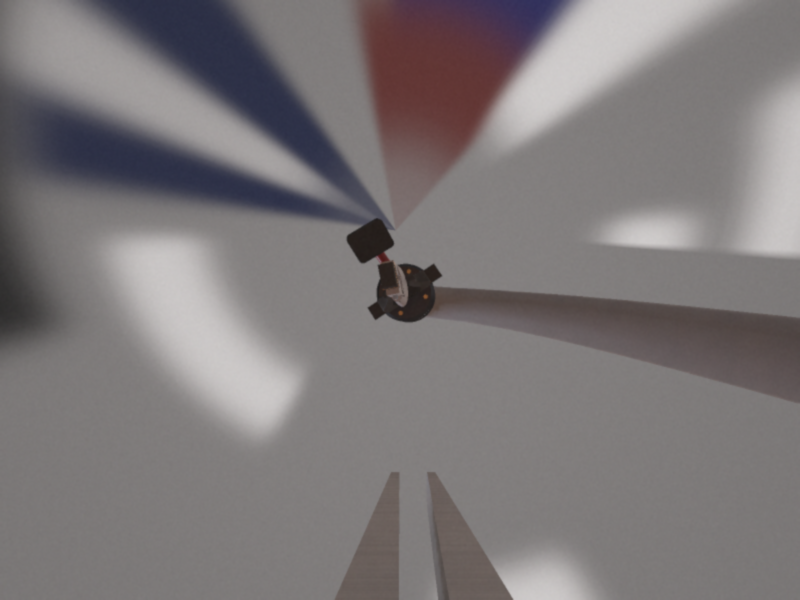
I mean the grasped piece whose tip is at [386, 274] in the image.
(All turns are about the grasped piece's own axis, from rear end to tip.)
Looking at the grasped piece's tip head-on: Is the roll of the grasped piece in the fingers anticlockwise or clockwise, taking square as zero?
Clockwise
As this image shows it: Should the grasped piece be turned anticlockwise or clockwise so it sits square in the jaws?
Anticlockwise
